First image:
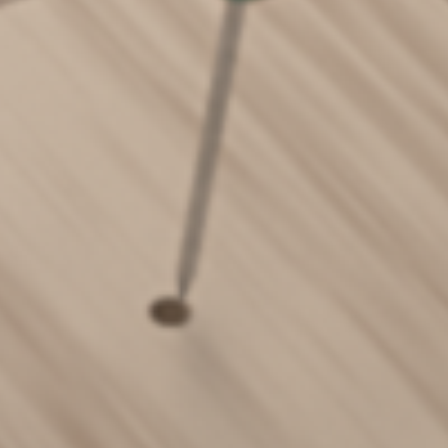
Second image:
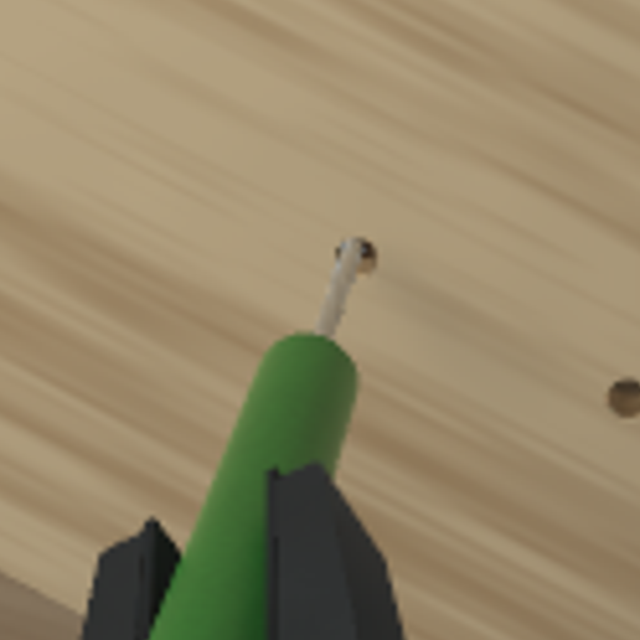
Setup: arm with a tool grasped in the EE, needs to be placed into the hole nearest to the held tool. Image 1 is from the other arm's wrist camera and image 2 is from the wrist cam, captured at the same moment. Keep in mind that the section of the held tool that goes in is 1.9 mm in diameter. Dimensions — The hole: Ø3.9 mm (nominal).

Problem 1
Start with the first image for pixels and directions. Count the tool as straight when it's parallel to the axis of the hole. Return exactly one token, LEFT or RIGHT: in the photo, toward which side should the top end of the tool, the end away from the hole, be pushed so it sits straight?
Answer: LEFT
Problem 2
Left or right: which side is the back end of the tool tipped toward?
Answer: Right
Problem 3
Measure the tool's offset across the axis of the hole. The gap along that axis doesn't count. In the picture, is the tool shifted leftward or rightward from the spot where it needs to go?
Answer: It's shifted rightward.
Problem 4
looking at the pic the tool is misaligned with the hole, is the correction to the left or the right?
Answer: to the left
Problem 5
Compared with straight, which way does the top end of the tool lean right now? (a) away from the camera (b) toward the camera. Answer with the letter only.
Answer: a
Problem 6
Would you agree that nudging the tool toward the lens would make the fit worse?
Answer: No
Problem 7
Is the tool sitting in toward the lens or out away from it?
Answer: out
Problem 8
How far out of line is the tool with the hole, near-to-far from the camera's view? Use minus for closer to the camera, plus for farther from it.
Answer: +1.7 mm
